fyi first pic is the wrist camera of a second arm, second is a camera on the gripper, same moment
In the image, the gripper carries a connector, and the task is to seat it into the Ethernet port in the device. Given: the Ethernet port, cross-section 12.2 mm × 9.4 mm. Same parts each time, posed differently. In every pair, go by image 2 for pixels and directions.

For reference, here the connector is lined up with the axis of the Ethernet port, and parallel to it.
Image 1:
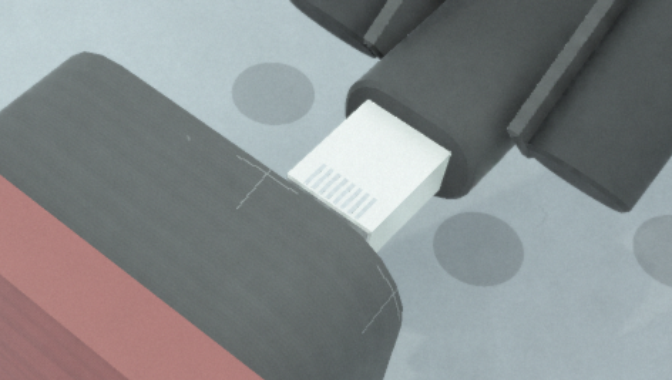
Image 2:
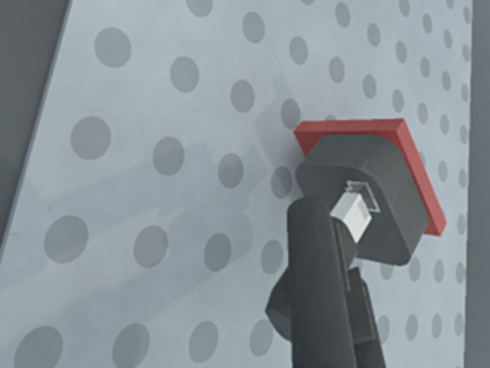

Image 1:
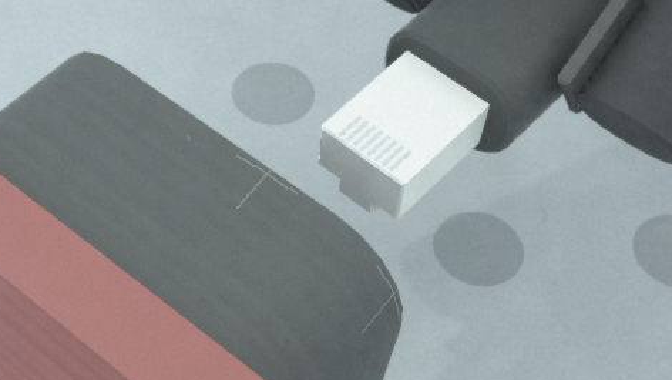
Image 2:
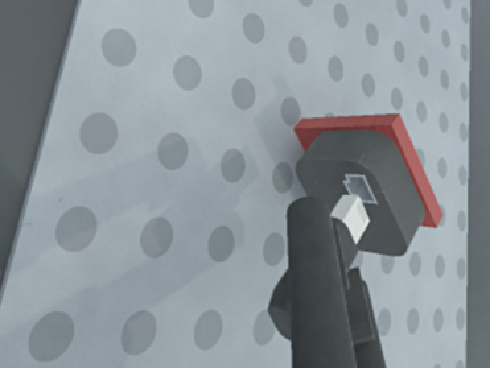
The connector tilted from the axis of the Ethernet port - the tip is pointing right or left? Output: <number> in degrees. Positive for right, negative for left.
-0.5
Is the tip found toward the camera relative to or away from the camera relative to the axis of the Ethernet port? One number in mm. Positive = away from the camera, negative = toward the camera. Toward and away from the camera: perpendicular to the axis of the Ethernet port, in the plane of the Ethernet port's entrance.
-2
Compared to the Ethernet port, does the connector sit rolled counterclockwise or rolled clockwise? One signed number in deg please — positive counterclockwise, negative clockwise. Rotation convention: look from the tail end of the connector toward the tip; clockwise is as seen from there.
-1.0
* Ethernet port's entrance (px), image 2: [360, 188]

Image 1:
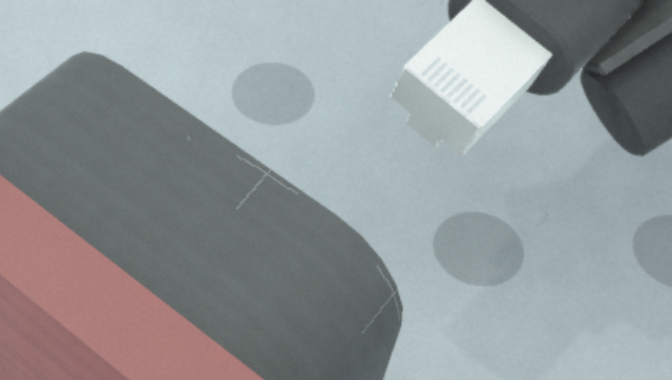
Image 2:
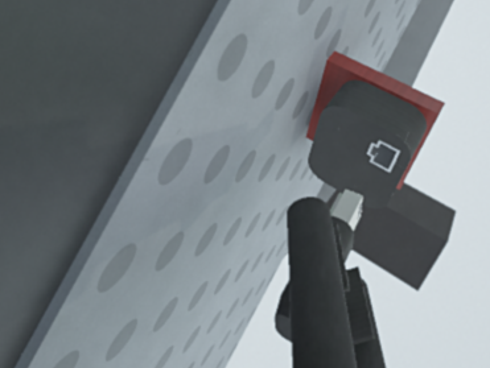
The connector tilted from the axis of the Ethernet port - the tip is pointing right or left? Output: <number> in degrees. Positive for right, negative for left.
-2.8
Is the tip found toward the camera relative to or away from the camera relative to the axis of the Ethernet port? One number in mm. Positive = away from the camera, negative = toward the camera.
1
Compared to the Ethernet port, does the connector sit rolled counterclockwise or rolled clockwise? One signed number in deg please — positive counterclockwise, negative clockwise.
10.7
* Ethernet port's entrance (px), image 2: [384, 156]

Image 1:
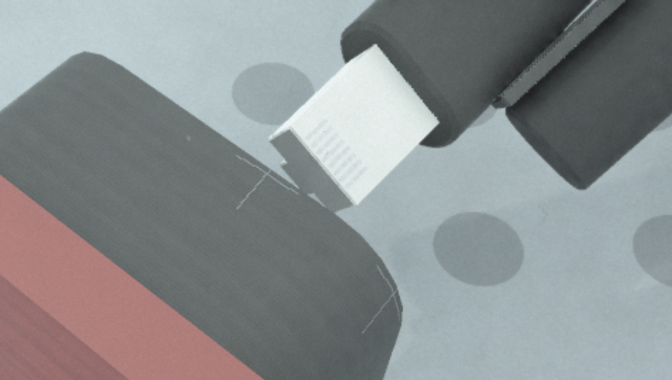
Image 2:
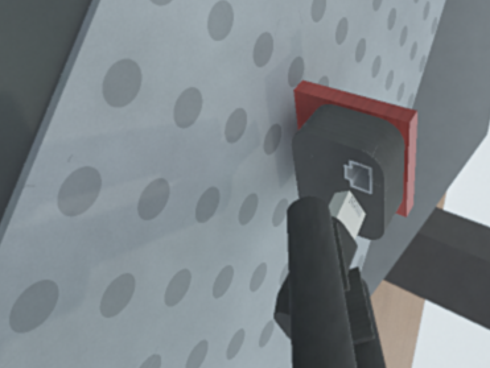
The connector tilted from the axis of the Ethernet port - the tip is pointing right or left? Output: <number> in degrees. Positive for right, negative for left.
-6.2
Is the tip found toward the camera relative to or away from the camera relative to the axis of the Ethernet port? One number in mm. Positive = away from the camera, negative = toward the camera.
5
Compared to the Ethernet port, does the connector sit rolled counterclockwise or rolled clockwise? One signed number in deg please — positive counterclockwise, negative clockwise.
30.7
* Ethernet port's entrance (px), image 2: [360, 177]

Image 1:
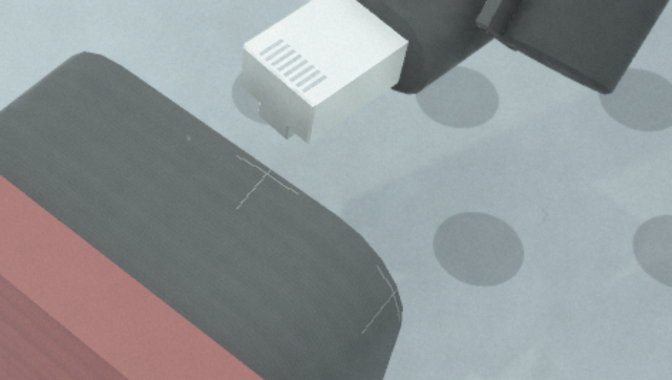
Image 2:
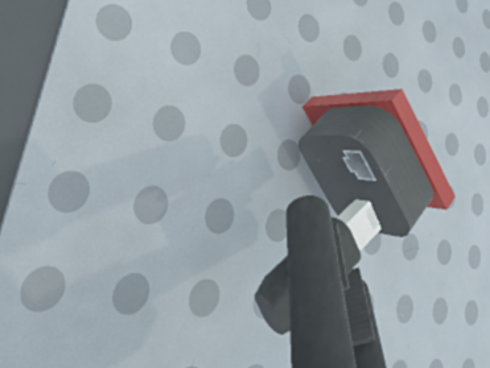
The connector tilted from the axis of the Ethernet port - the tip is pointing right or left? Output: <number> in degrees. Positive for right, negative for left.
5.7
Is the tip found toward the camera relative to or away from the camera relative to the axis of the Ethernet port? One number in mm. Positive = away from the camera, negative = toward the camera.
4
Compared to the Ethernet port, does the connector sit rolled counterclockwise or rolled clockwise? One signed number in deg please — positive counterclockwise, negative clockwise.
0.9
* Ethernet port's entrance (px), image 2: [359, 165]
